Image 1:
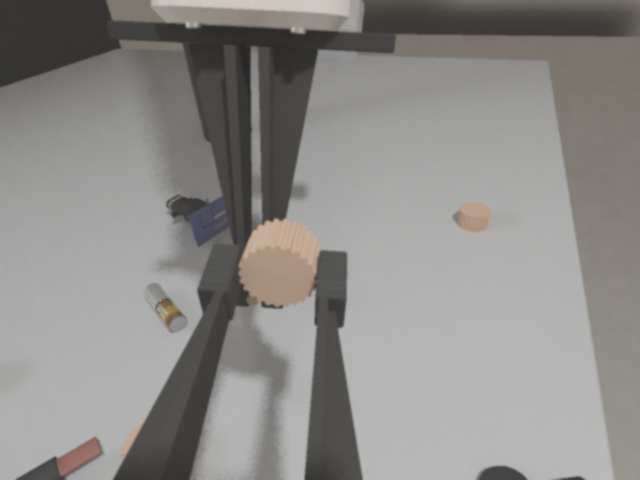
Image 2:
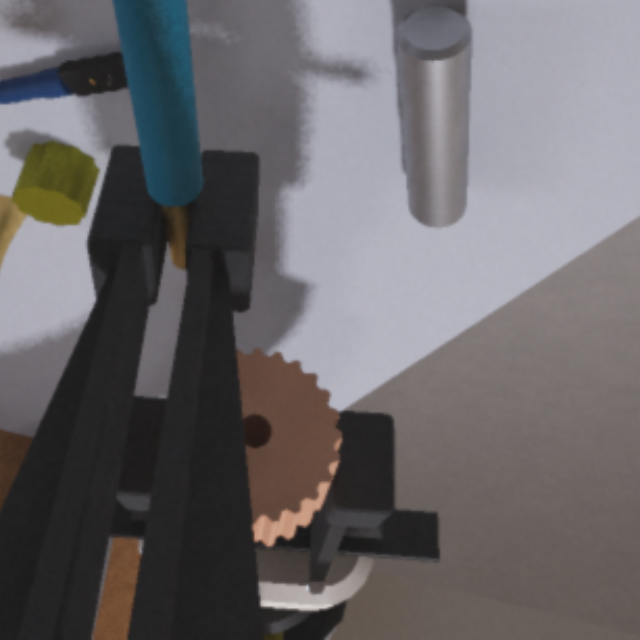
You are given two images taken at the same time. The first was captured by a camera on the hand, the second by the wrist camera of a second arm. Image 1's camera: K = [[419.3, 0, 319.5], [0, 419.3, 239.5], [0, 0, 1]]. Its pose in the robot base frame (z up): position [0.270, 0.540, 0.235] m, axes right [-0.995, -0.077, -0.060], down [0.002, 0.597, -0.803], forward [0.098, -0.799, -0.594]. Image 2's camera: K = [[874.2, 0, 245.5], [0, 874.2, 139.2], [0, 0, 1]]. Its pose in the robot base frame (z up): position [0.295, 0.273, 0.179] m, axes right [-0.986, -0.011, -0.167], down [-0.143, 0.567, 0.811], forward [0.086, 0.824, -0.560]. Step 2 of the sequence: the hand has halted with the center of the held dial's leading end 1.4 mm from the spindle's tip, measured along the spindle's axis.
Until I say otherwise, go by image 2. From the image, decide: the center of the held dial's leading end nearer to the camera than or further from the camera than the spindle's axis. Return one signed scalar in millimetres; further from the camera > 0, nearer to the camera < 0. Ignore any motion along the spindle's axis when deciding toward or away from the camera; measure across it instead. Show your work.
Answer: Image 2: leading end at (255, 430), spindle at (185, 257)
Image 1: leading end at (284, 249), spindle at (252, 300)
Let g be the gap along the axis, d the offset away from image 2's camera, and s the offset to the right in image 2
s ≈ 9.2 mm
In image 2 it looks 28.9 mm out along the axis: 0.47 g - 0.88 d + 0.05 s = 28.9
In image 1 it looks -21.5 mm out along the axis: 0.71 g + 0.7 d - 0.05 s = -21.5
Solving: g = 1.5 mm, d = -31.5 mm
Answer: -31.5
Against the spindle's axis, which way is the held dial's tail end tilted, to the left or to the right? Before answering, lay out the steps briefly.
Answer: Leading end at (255, 430)
10 mm back along its center line: (252, 450)
If it were straight, that would be at (255, 449)
The difference has a component of 2.1 px to the left
At about 5.91 px/mm, that's 2.1 / 5.91 = 0.4 mm
Its tail end leans asin(0.4 / 10) = 2° that way, so its leading end points to the right
Answer: Left
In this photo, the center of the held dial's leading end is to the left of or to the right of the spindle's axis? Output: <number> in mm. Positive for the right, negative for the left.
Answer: 9.2
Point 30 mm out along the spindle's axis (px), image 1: (237, 357)
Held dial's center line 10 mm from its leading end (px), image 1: (280, 266)
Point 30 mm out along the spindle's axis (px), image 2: (194, 325)
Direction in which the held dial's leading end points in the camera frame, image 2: [0.03, -0.59, -0.81]
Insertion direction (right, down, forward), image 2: [-0.01, -0.58, -0.81]
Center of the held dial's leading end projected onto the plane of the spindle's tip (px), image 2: (255, 428)
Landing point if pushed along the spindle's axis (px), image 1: (285, 247)
